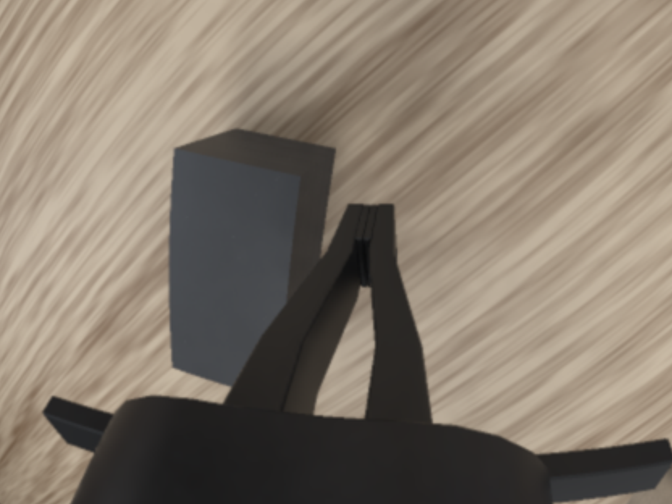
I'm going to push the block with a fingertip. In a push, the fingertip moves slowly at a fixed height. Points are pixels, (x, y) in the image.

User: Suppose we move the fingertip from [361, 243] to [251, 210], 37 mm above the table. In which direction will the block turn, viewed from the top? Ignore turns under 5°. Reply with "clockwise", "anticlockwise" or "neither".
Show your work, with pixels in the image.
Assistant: In the image, it goes mostly left.
The center of mass is at [251, 257]. Projected to the push's height, it's at [242, 267].
The push's line passes above the center of mass.
Pushing left, above the center of mass, turns it counterclockwise.
Answer: anticlockwise
